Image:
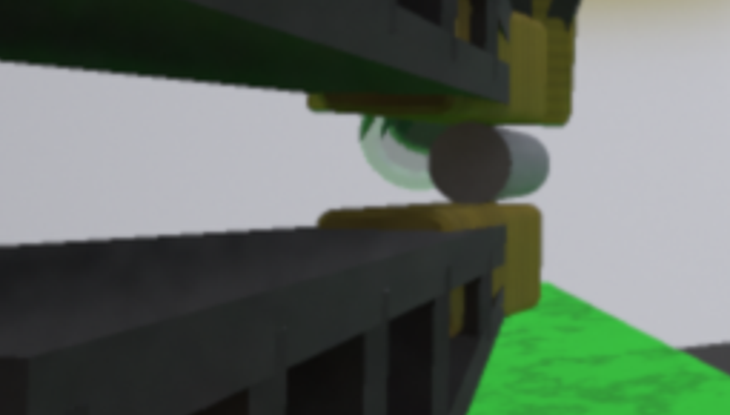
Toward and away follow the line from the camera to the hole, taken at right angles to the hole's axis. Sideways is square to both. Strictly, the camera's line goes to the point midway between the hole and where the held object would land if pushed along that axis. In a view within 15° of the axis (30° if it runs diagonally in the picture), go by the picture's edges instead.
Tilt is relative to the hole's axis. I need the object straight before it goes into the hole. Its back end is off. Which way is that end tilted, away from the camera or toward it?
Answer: Toward the camera.
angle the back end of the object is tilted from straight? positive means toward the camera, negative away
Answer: +19°
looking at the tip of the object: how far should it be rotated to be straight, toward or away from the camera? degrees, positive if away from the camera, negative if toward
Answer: -19°
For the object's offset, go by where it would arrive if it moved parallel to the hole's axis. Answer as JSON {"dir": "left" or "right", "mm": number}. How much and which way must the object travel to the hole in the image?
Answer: {"dir": "left", "mm": 9.9}
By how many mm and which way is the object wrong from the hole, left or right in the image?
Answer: 9.9 mm right
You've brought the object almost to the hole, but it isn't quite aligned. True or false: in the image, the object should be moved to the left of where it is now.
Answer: True
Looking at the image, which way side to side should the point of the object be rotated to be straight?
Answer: Left
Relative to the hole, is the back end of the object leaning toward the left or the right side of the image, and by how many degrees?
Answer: Toward the left side, 8 degrees
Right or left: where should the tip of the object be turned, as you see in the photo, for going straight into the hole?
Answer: left
